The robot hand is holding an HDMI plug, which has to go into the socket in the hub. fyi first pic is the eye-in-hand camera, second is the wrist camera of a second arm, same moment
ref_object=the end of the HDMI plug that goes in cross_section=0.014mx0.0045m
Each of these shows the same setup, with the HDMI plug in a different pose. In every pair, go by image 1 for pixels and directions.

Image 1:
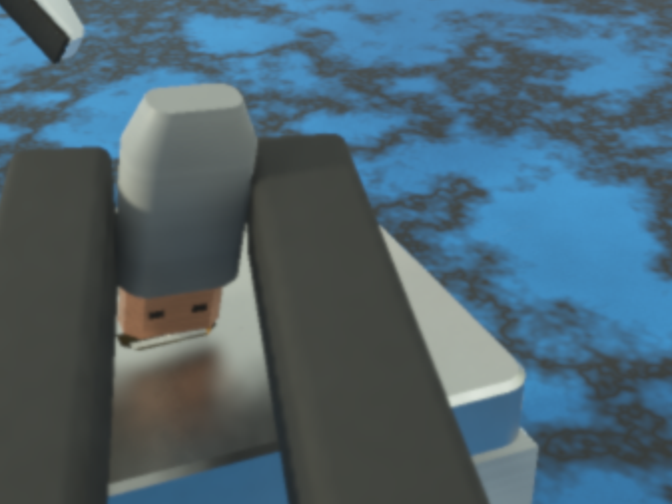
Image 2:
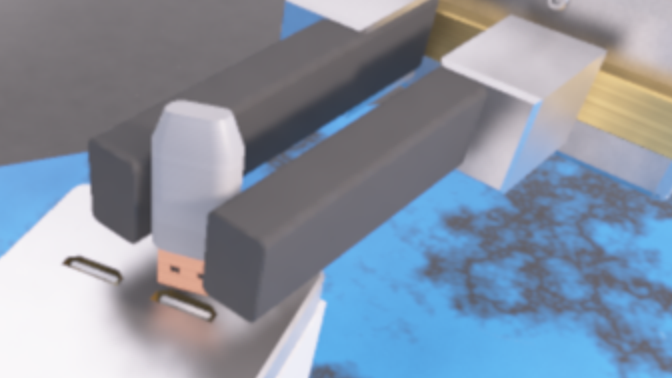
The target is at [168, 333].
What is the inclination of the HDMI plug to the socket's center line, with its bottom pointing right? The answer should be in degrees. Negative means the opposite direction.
-7
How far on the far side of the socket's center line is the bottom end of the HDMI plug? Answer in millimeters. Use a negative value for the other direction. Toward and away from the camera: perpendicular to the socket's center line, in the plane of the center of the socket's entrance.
-2.4
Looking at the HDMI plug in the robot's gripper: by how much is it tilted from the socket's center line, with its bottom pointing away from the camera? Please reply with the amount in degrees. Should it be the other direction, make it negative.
6
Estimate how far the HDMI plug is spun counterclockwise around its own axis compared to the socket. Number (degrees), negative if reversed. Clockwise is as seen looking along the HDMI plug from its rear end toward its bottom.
1
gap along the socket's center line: 3.2 mm

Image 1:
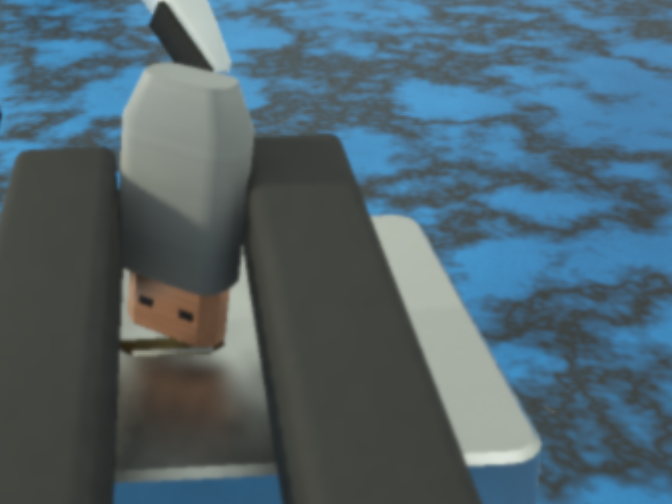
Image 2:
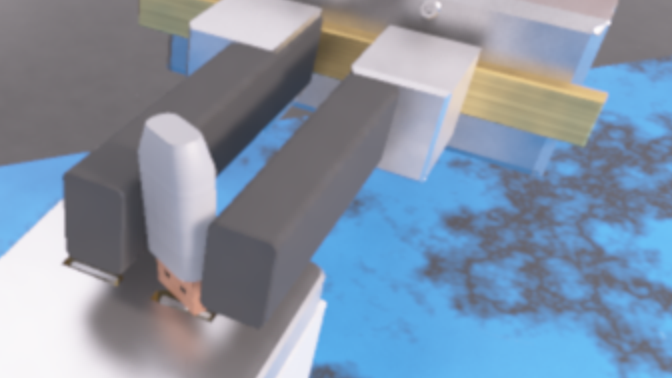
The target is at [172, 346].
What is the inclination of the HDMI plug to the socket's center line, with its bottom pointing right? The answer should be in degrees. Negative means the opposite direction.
-7
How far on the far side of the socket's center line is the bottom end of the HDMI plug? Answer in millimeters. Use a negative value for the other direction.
0.0
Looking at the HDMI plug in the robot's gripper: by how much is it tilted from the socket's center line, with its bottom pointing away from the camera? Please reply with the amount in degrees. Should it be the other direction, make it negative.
1
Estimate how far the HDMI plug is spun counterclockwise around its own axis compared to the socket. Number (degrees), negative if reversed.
-32
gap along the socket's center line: 2.7 mm

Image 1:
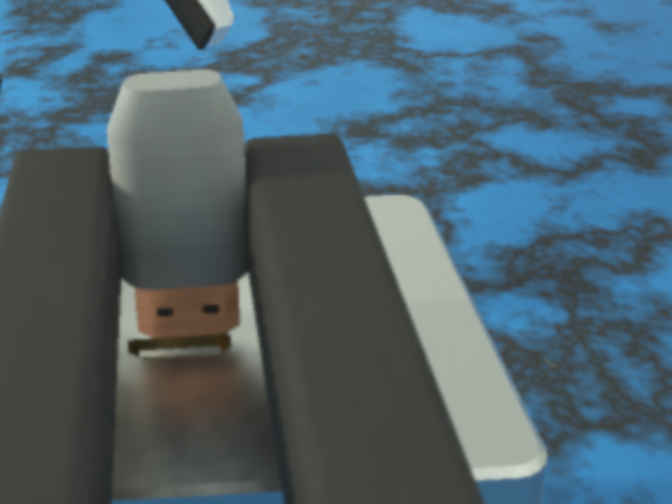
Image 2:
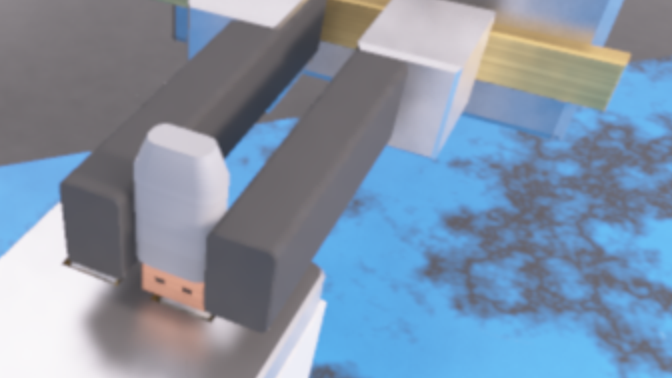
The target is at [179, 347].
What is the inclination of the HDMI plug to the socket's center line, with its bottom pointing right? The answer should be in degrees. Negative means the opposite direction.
0
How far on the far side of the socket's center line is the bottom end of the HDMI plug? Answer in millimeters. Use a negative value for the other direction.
0.6
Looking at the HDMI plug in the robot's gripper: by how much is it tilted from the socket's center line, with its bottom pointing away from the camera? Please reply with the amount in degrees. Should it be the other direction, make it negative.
-2
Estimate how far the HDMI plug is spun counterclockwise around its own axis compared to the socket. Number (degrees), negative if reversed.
0
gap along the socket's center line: 2.6 mm

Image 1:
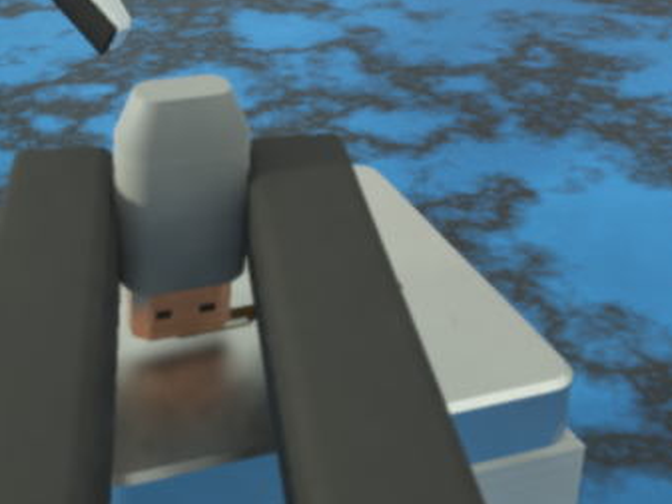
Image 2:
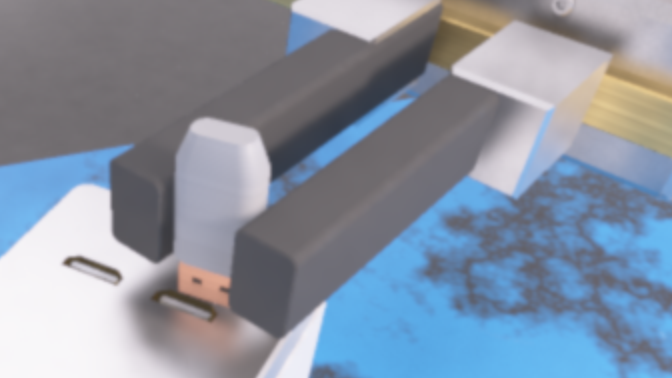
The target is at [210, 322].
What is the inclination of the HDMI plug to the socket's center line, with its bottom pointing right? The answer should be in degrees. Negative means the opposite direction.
-3
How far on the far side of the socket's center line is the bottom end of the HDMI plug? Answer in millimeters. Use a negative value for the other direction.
-4.0
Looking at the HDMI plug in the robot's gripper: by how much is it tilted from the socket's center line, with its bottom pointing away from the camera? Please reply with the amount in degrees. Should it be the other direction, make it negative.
2
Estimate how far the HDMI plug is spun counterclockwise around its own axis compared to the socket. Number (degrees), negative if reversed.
1
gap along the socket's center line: 2.4 mm

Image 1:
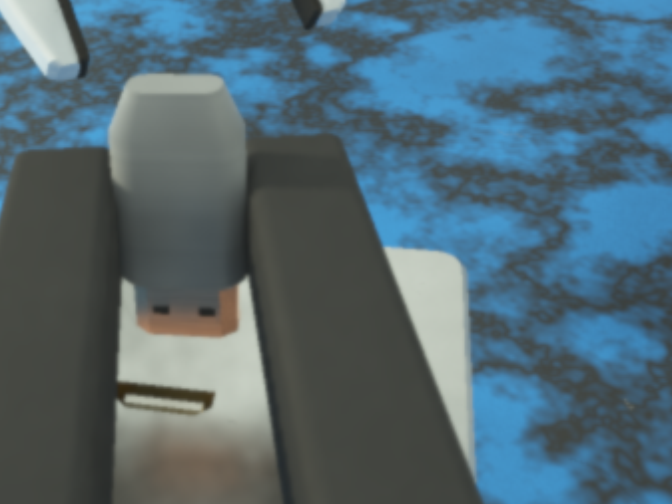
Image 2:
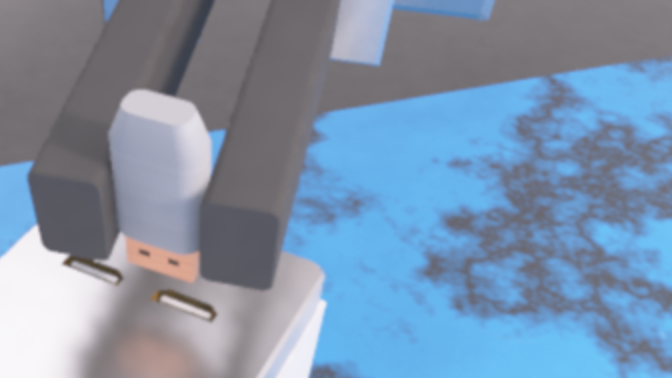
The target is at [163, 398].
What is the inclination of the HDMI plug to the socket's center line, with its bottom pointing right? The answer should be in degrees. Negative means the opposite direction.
-1
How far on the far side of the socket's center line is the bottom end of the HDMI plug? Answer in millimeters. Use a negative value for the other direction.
2.0
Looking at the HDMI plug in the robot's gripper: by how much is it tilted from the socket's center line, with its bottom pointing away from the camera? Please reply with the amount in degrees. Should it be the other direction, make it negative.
-7
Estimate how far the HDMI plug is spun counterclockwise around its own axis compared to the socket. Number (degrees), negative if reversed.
3
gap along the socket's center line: 11.3 mm

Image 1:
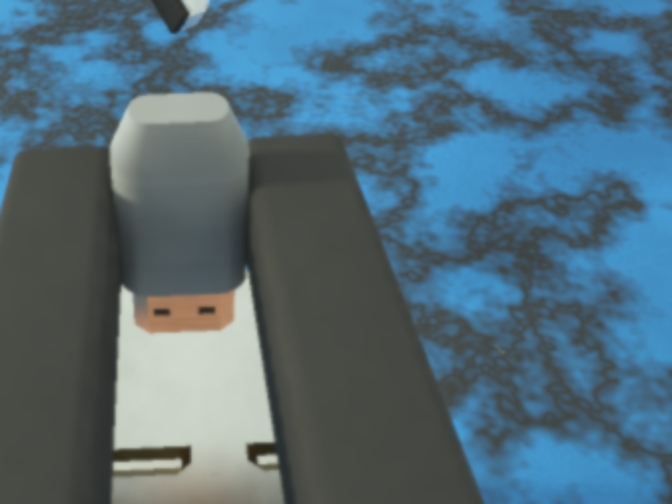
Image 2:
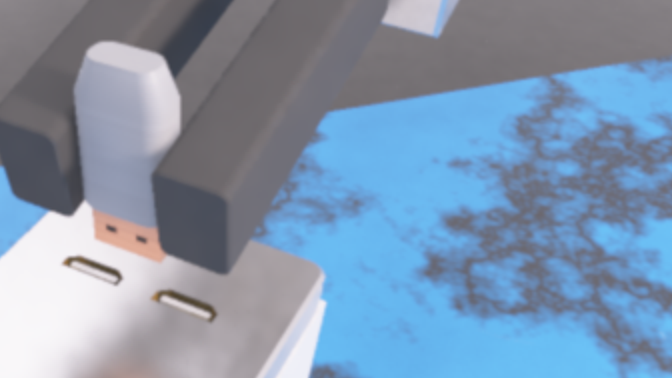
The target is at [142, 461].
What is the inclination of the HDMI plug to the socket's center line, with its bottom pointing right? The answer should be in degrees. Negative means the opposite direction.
-1
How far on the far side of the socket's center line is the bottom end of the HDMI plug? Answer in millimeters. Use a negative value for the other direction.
8.9
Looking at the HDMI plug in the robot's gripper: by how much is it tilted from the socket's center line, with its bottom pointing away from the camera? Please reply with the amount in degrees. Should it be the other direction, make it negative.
-1
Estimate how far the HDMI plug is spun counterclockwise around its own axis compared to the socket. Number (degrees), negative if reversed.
0
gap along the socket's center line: 19.0 mm
